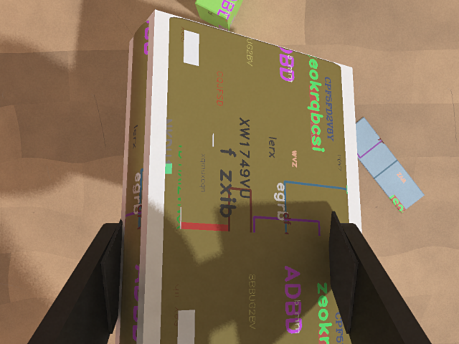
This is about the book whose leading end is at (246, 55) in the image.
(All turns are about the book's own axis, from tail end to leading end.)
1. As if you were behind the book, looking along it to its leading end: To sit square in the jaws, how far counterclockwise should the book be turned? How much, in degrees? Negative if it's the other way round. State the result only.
30.5
